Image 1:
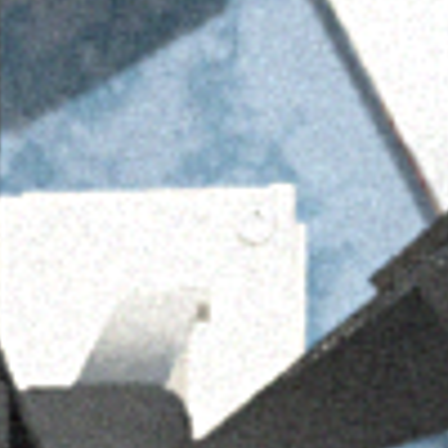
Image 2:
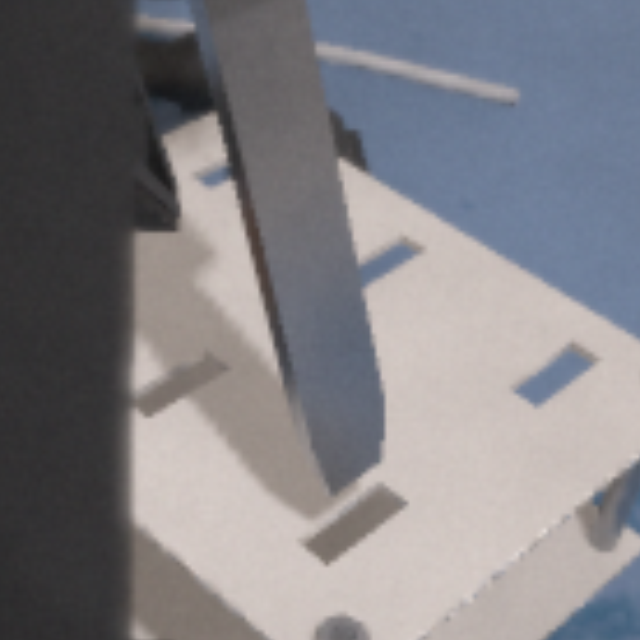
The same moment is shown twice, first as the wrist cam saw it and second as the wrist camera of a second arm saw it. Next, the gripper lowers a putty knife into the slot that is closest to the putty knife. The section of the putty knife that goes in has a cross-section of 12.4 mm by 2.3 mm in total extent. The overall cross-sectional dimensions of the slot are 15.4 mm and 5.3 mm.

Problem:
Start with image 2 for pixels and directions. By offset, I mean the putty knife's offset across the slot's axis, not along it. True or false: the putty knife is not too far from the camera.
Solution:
True
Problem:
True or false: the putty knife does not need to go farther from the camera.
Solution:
False
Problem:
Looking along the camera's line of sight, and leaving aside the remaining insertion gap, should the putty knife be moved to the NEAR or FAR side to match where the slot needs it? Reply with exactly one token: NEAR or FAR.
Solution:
FAR
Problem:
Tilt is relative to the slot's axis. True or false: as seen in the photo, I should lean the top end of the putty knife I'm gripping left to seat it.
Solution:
False
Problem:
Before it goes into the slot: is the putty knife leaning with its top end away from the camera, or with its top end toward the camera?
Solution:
away
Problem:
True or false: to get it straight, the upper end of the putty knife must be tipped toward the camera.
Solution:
True
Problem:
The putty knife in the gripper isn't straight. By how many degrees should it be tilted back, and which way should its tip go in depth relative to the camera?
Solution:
13°, tip away from the camera
